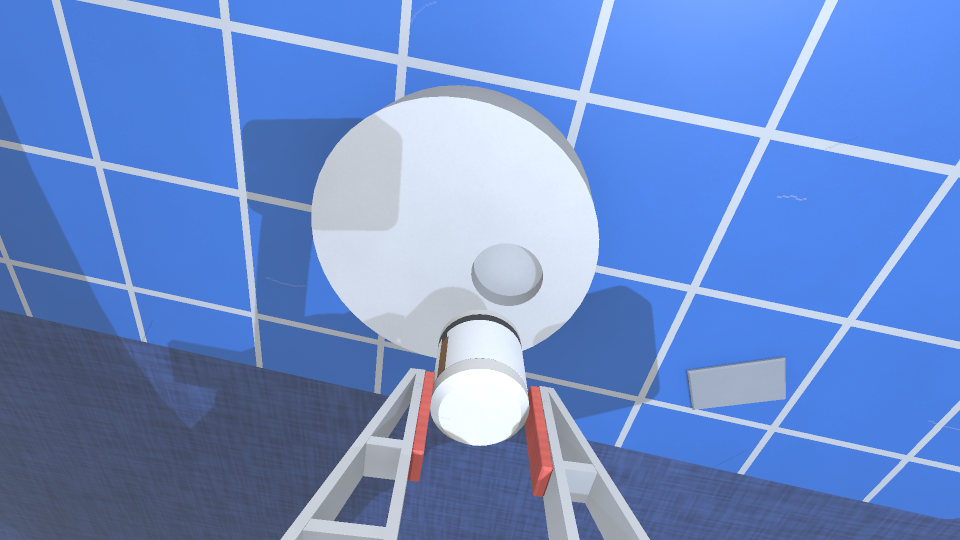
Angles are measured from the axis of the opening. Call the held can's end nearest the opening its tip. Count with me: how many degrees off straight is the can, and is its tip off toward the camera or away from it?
5 degrees, away from the camera.
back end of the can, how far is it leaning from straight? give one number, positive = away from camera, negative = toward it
-5°
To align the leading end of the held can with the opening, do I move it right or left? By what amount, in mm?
right, 4.5 mm
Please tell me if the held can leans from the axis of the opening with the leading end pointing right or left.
left
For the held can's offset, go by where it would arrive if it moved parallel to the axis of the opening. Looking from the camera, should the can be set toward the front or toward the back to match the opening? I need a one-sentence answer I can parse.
It should be set toward the front.
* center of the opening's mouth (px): (506,275)
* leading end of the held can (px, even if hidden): (479,340)
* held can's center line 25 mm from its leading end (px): (479,402)
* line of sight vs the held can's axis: 34°
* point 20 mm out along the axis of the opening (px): (501,309)
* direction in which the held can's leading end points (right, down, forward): [0.00, -0.43, 0.90]
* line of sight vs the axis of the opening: 30°
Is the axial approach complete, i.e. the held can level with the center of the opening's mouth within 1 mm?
no
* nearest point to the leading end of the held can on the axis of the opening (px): (498,330)
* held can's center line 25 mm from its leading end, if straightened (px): (465,407)
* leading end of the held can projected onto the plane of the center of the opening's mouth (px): (491,285)
